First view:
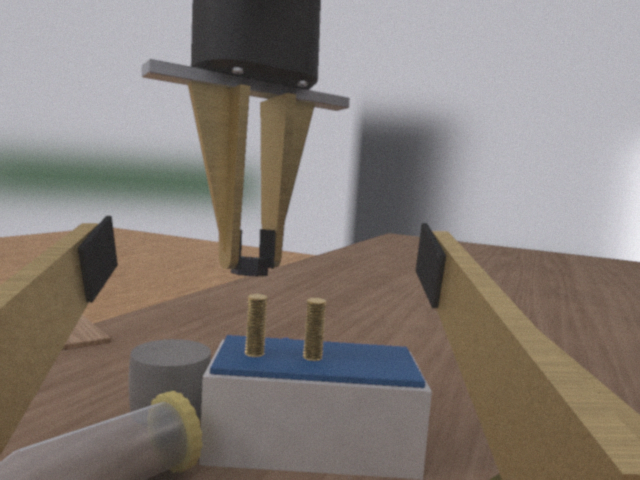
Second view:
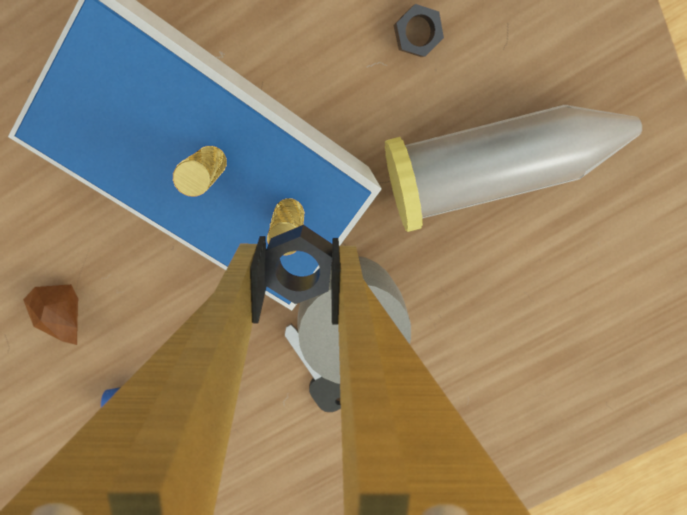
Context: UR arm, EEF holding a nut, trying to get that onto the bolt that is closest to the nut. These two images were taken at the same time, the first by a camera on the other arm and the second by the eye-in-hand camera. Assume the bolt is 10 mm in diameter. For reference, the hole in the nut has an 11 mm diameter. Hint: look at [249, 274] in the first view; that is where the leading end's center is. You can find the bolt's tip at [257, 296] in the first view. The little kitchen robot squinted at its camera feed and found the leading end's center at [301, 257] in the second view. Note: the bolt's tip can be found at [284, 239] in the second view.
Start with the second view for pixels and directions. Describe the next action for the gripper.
Tilt the nut's rear end 4° right and 6° toward the camera, pivoting on its leading end. Move the nut 0.0049 m left and 0.0009 m toward the camera. Then slide it straight on.
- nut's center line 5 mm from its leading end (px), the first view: [250, 264]
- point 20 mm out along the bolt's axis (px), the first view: [260, 256]
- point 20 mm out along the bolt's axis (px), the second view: [280, 263]
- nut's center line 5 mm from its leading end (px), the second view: [299, 265]
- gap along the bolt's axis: 0.0110 m
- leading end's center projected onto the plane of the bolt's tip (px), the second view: [301, 244]
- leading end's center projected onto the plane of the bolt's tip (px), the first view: [248, 296]
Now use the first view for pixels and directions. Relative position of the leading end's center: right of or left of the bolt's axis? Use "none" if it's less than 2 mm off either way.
left
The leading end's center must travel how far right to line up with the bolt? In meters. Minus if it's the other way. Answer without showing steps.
+0.0048
